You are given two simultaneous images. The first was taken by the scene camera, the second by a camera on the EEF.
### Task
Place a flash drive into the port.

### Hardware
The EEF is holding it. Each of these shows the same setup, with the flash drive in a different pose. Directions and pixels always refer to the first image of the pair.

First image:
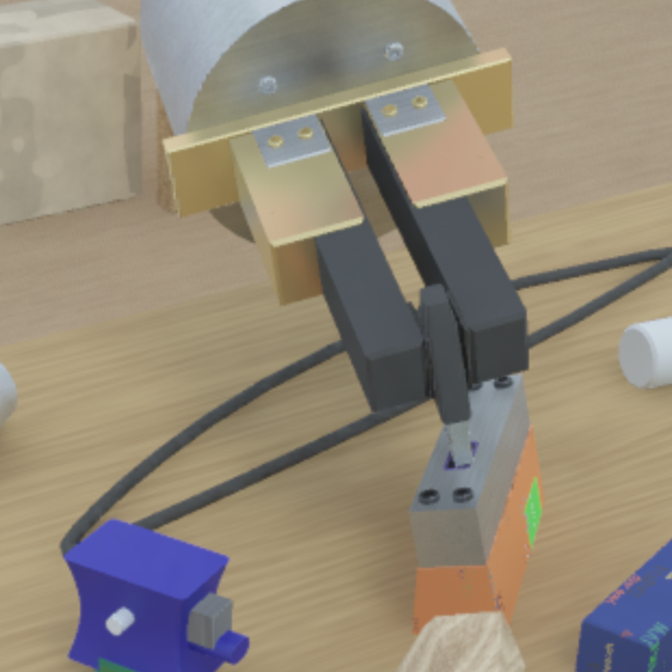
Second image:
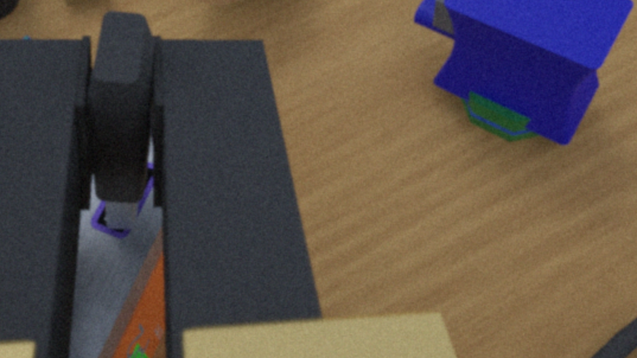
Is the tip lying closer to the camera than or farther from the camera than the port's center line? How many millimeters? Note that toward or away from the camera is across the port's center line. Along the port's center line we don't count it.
0 mm

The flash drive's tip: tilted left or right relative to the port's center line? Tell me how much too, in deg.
0°

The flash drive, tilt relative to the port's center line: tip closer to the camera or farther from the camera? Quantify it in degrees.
Farther, 3°
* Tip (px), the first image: [460, 453]
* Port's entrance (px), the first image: [461, 455]
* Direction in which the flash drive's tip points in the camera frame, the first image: [0.23, 0.84, 0.48]

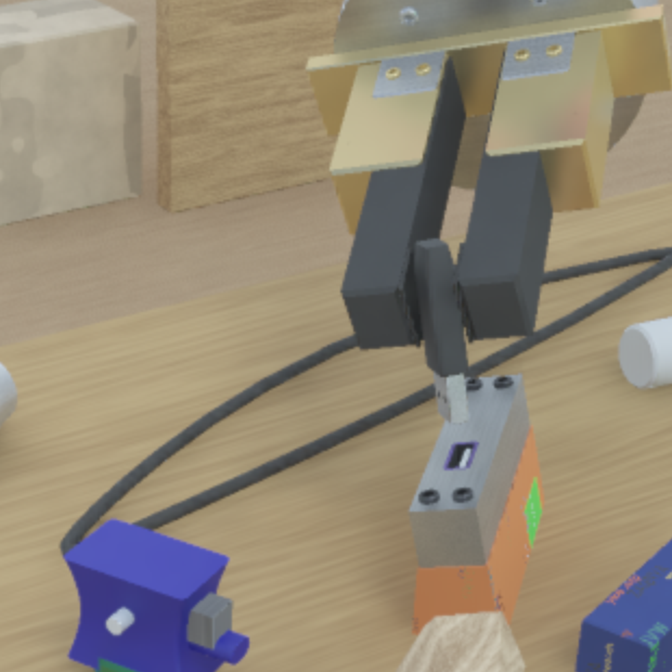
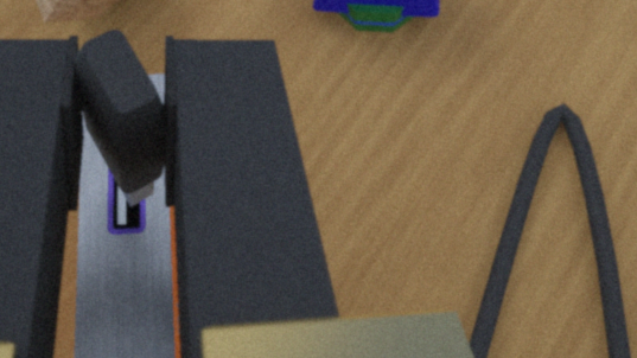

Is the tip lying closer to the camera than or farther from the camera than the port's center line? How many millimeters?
0 mm

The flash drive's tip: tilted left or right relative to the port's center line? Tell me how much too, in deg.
Left, 3°

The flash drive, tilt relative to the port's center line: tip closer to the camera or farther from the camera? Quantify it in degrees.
Closer, 10°
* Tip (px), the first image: [454, 418]
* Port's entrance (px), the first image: [461, 455]
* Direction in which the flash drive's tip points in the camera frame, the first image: [0.17, 0.94, 0.29]

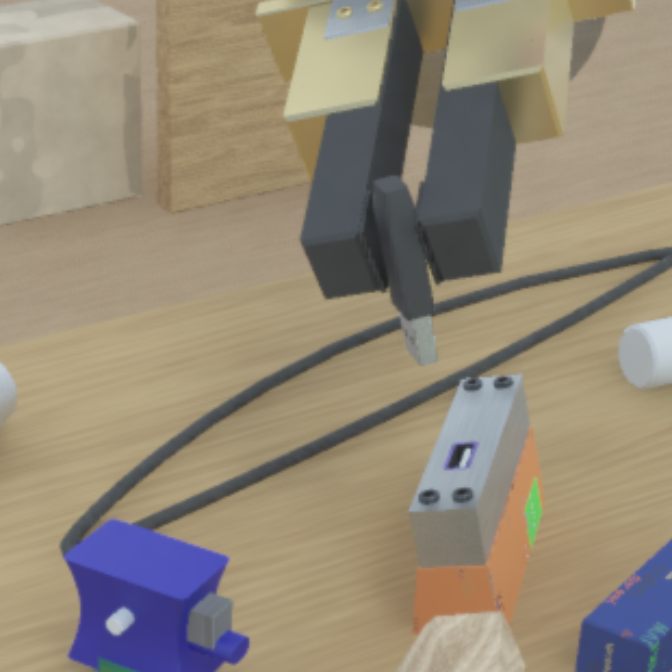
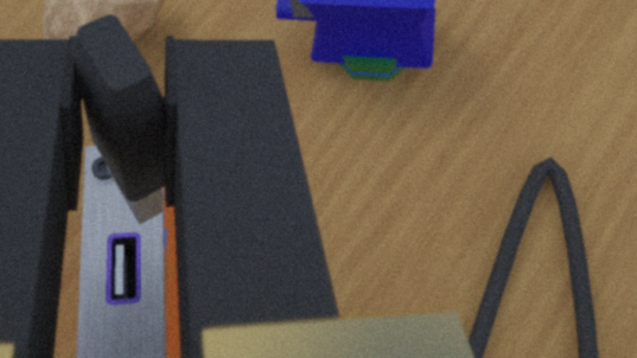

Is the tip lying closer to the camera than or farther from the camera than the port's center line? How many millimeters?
Closer, 3 mm

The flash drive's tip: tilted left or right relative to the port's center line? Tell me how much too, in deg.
0°

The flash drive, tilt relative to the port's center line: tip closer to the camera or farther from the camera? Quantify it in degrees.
0°
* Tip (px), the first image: [422, 355]
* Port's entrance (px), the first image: [461, 455]
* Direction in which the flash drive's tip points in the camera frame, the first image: [0.23, 0.87, 0.44]

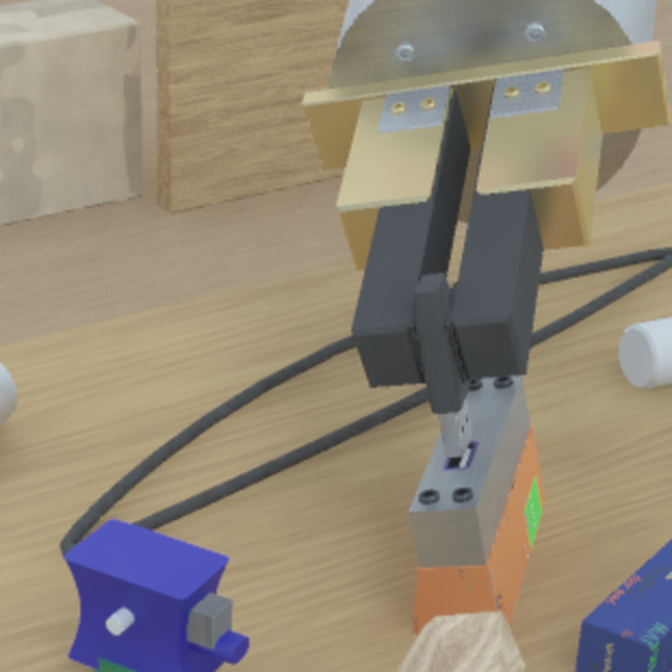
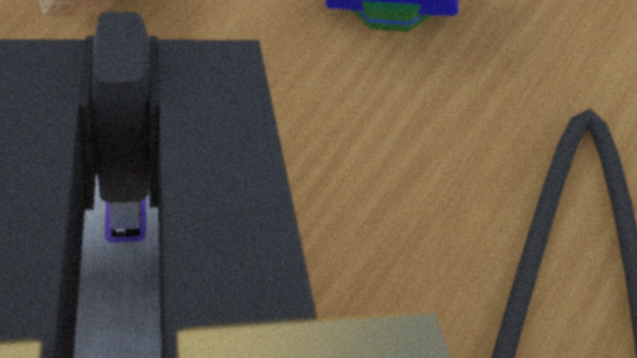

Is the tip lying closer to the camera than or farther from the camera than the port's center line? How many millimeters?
0 mm

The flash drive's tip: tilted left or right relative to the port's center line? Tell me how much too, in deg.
0°

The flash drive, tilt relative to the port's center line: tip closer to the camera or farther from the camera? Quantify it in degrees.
0°
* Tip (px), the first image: [459, 445]
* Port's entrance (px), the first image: [461, 455]
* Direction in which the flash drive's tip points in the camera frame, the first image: [0.23, 0.87, 0.44]
